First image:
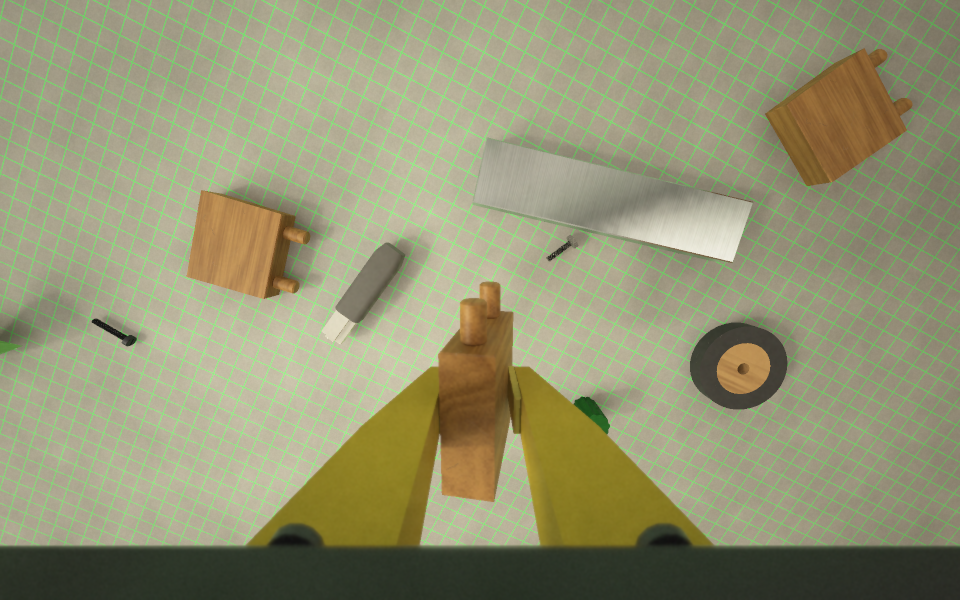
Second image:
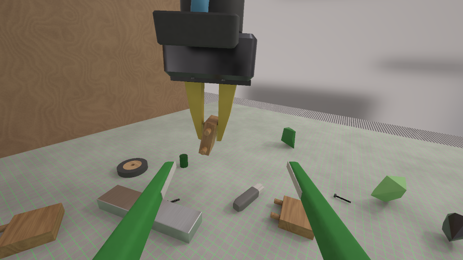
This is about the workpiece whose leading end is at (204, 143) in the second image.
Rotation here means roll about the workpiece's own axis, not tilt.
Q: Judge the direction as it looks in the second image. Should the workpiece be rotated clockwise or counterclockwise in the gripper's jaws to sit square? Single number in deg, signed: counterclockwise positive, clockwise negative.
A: +11
